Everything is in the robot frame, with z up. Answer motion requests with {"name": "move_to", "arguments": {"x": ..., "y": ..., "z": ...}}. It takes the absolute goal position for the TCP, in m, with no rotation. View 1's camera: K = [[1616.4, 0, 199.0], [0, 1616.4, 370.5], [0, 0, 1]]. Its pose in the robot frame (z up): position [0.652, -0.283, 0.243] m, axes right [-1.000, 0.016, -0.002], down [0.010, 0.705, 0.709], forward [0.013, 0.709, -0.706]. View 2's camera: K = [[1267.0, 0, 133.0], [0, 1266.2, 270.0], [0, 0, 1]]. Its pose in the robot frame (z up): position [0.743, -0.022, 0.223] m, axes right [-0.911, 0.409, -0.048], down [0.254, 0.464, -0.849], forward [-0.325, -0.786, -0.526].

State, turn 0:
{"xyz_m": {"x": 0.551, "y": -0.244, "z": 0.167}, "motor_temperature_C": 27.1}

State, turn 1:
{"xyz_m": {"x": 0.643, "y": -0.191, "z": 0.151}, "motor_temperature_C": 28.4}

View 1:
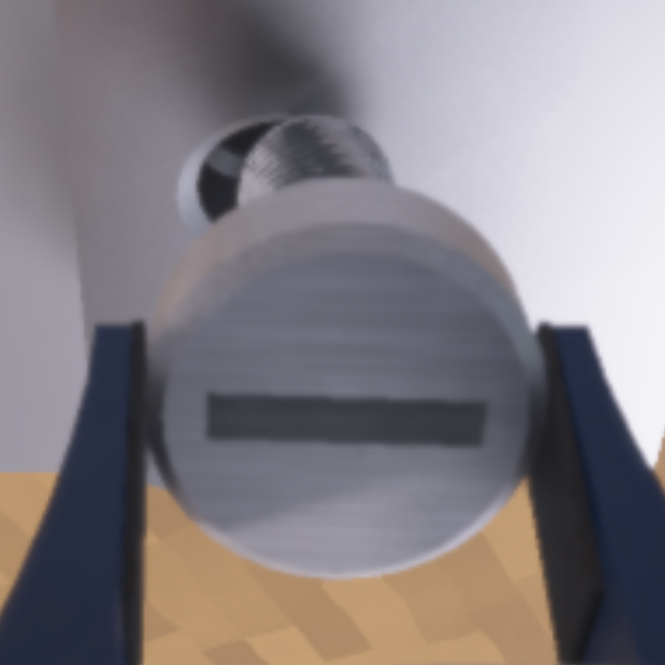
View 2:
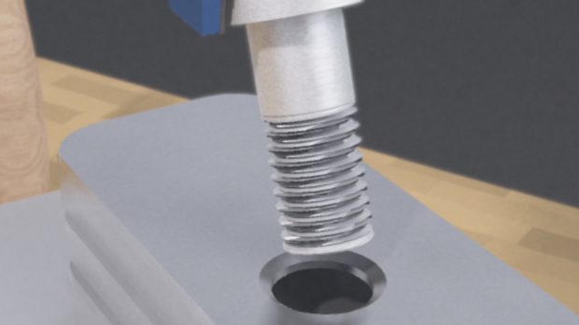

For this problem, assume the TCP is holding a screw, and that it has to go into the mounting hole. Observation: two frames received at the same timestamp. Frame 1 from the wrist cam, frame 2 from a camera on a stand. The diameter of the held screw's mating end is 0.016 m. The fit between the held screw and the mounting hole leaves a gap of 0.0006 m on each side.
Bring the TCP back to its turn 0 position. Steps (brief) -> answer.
Now at {"x": 0.643, "y": -0.191, "z": 0.151}
Move by {"x": -0.092, "y": -0.053, "z": 0.016}
x: 0.643 - 0.092 = 0.551
y: -0.191 - 0.053 = -0.244
z: 0.151 + 0.016 = 0.167
=> {"name": "move_to", "arguments": {"x": 0.551, "y": -0.244, "z": 0.167}}
